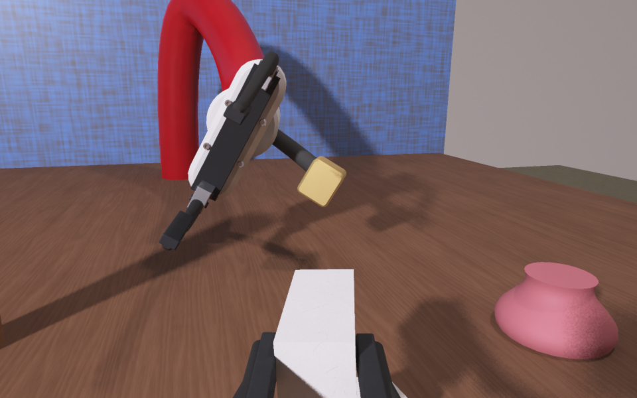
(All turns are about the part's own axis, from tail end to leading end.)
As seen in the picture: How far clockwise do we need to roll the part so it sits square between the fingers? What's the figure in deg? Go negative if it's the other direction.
3
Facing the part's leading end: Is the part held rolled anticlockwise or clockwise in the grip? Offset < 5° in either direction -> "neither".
neither
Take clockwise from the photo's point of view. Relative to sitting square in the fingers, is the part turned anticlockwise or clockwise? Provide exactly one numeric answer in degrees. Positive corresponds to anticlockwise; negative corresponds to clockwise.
3
